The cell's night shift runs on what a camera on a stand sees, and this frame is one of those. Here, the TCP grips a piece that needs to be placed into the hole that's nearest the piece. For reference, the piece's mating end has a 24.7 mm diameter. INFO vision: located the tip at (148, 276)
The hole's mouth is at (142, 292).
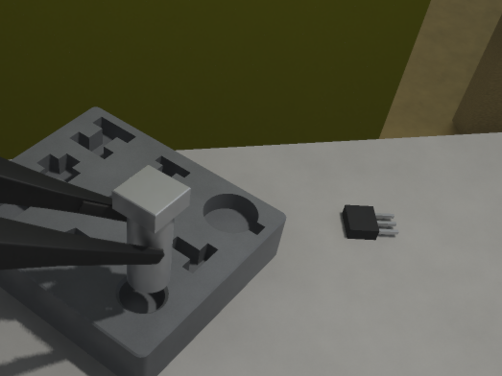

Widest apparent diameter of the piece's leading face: 43 px
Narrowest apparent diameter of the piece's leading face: 32 px
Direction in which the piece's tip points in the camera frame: [-0.04, 0.67, 0.74]
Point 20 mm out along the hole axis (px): (143, 270)
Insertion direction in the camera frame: [-0.05, 0.64, 0.77]
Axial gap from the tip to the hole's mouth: 13.9 mm
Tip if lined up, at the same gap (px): (142, 277)
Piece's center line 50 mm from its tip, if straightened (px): (152, 214)
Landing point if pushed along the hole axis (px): (147, 291)

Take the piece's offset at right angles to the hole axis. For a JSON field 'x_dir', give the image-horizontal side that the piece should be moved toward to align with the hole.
left

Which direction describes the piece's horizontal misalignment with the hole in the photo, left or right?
Right

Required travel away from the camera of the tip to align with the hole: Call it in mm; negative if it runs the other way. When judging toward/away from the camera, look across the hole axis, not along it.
-1.0

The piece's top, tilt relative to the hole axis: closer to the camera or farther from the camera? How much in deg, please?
Farther, 3 degrees

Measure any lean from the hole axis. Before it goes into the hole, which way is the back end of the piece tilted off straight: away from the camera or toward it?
The back end is tilted 3° away from the camera.
